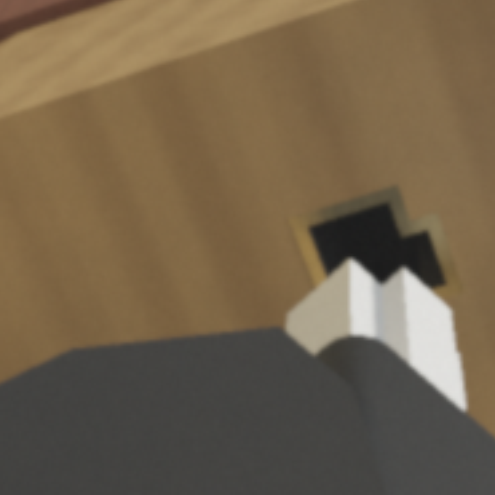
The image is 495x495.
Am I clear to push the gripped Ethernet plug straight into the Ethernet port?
Not yet. Tilt the gripped Ethernet plug's back end 2° towards the camera, pivoting on its tip. Twist it 26° clockwise, as seen from its back end. Then slide it straight in.
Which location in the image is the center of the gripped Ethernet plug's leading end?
(373, 332)
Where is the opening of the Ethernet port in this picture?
(371, 277)
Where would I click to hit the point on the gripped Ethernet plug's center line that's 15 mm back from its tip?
(378, 447)
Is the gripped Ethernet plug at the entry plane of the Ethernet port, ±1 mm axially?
No
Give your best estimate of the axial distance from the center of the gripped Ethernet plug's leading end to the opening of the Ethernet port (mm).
9.4 mm
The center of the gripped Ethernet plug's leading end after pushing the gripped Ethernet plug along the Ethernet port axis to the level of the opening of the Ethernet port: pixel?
(371, 276)
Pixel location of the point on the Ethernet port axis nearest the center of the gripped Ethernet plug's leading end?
(373, 333)
